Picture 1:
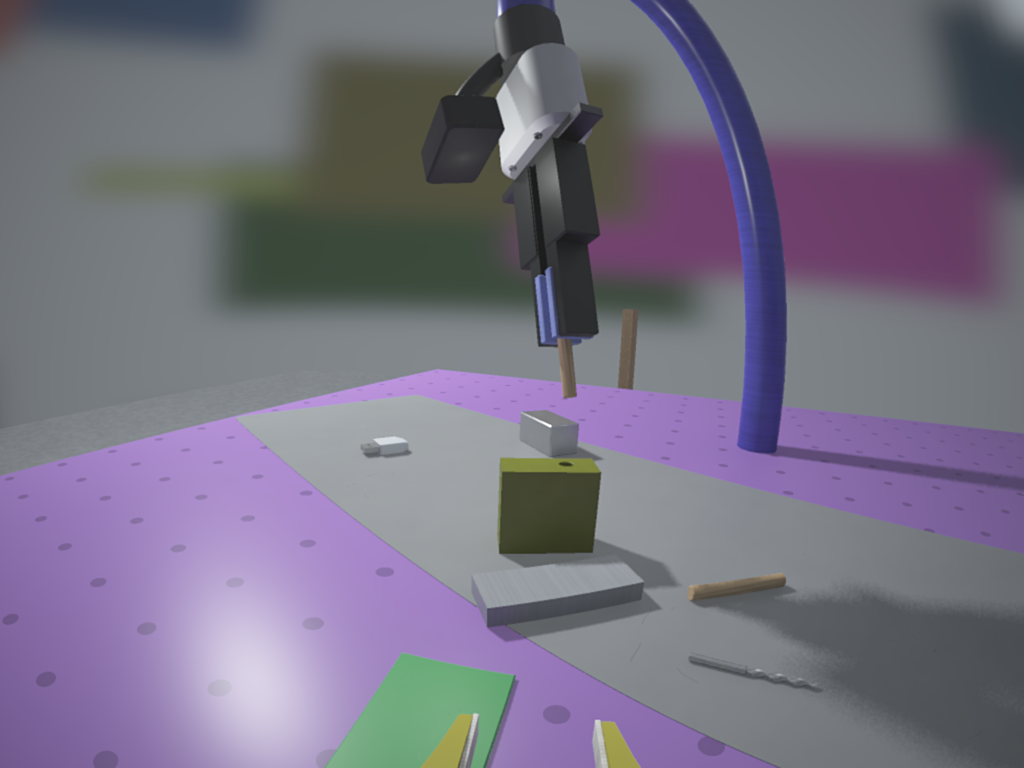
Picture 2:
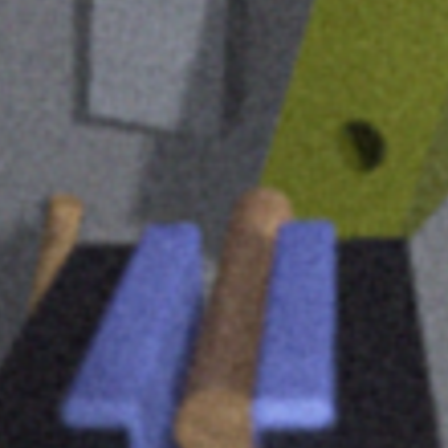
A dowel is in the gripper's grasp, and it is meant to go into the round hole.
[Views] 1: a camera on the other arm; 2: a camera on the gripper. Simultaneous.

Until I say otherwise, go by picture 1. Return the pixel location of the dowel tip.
(570, 397)
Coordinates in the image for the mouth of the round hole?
(566, 464)
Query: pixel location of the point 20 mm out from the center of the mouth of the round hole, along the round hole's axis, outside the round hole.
(569, 425)
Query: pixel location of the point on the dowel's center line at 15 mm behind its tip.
(567, 367)
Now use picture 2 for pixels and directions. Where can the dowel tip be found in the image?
(261, 216)
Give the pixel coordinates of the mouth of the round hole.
(358, 147)
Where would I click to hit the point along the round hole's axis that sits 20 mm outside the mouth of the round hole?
(307, 187)
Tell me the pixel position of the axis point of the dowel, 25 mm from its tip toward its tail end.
(246, 300)
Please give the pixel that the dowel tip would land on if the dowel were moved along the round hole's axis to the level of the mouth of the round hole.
(358, 143)
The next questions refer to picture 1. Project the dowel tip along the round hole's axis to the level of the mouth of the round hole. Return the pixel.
(565, 464)
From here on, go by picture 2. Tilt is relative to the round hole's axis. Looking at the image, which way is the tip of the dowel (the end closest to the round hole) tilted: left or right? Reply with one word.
left
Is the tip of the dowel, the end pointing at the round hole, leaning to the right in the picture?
No
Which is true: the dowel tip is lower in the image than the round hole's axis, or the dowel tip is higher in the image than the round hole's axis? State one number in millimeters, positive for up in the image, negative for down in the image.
0.6
